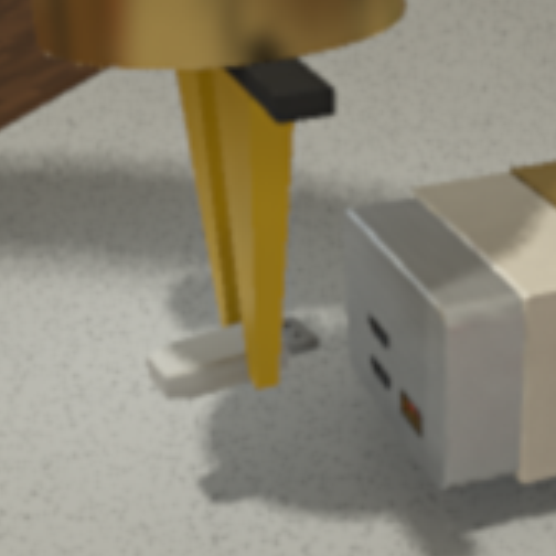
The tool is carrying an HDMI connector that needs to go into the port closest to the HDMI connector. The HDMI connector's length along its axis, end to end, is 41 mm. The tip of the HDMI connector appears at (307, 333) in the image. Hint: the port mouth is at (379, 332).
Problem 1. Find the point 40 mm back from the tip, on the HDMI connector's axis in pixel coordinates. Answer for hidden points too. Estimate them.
(161, 376)

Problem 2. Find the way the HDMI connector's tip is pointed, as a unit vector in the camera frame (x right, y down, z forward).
[0.88, -0.27, 0.39]

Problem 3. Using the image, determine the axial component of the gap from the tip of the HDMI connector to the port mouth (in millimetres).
18.4 mm

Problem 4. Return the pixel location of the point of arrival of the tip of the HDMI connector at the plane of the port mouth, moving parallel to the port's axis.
(374, 319)

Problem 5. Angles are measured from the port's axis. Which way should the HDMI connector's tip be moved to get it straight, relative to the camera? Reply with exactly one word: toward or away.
toward

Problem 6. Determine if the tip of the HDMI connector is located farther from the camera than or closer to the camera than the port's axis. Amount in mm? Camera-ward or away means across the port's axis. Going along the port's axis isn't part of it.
Can't tell exactly from this view: probably between 6.0 mm closer and 6.0 mm farther. A closer look or another angle would help.

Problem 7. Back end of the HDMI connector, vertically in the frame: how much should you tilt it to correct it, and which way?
4°, up

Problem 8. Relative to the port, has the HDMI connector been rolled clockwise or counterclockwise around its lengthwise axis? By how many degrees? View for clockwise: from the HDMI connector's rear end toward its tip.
Unclear from this view: probably between 24° clockwise and 4° counterclockwise. I'd look again from closer, or from another side.
